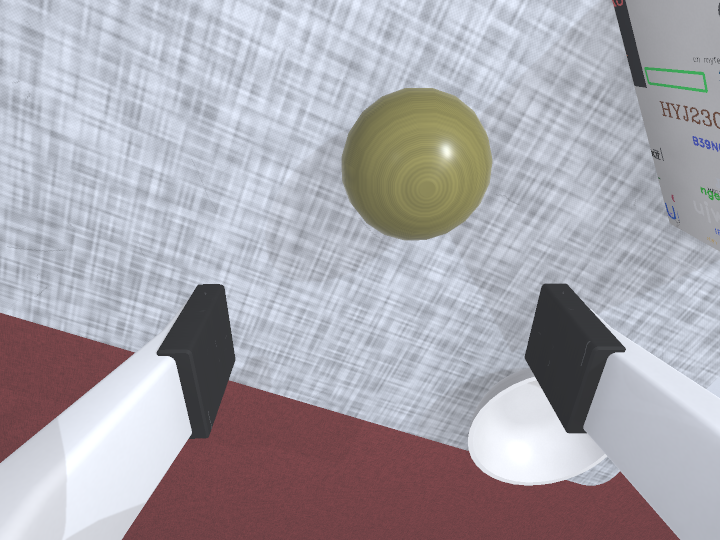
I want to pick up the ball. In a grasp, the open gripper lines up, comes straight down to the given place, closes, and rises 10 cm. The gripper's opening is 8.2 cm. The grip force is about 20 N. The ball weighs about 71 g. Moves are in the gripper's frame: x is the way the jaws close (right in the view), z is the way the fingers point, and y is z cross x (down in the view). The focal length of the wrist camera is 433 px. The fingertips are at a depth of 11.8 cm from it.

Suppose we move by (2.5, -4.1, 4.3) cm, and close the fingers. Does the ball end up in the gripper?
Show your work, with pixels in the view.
Open fingertips: (326, 138) and (582, 140)
Their height above the table: 6.8 cm
Way in: clear.
Between the pads: nothing. They close 0.8 cm short of it.
Answer: No.

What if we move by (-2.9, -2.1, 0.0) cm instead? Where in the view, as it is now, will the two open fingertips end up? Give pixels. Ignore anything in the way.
(99, 252) and (434, 252)

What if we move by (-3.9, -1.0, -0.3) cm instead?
(65, 298) and (394, 297)

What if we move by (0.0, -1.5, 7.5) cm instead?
(269, 186) and (469, 187)

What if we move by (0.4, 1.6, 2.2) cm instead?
(263, 324) and (508, 322)
